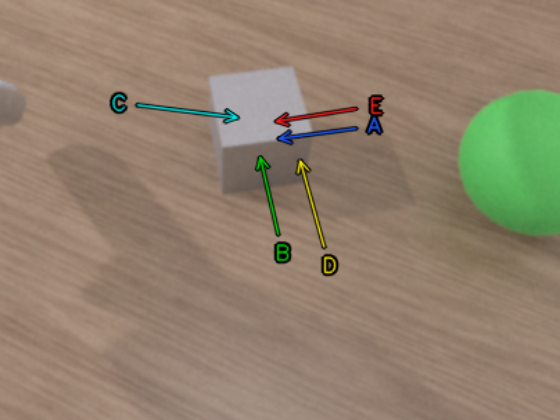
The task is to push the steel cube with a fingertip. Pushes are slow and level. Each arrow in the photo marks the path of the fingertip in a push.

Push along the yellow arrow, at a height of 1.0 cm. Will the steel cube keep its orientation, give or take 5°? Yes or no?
No
